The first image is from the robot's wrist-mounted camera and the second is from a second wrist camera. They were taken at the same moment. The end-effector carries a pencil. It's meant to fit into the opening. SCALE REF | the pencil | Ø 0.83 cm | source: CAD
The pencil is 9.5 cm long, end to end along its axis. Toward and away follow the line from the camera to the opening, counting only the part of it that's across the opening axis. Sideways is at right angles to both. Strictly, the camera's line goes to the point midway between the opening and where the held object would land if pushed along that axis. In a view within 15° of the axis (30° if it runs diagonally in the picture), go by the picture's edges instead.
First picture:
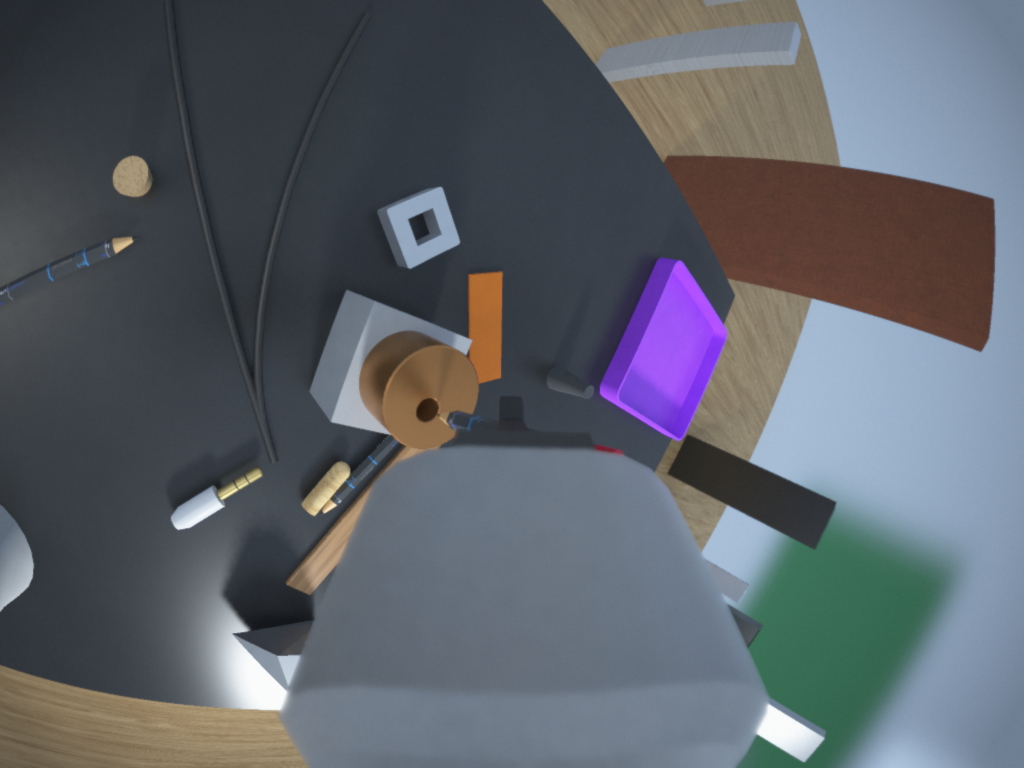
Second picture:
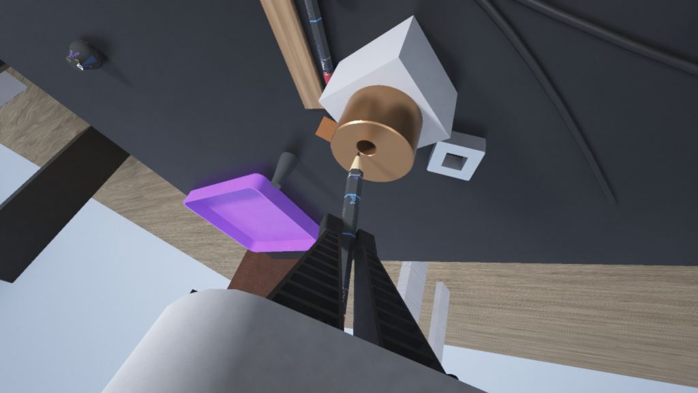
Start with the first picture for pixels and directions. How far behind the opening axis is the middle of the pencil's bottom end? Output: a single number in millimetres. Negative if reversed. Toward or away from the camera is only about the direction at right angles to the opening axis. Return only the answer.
4
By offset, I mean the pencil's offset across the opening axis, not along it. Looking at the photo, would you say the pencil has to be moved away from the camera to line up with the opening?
No
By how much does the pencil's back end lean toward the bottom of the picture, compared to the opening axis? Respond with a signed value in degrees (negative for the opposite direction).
-11
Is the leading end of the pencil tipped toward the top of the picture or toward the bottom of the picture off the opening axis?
down
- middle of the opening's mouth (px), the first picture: (428, 410)
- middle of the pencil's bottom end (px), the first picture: (437, 415)
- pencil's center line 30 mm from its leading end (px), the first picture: (478, 426)
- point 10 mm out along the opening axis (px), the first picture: (439, 418)
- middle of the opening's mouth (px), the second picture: (366, 148)
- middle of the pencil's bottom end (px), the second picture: (358, 152)
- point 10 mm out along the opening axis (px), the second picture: (361, 161)
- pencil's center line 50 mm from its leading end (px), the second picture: (346, 236)
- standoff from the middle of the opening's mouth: 2 mm
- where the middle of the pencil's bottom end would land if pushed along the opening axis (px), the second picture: (359, 149)
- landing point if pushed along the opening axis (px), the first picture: (435, 413)
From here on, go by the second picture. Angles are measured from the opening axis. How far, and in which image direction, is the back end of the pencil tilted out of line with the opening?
11° to the right
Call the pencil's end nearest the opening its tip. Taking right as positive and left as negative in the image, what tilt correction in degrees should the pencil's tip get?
11°
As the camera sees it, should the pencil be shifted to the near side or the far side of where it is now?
the near side
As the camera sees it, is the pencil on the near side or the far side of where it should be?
the far side
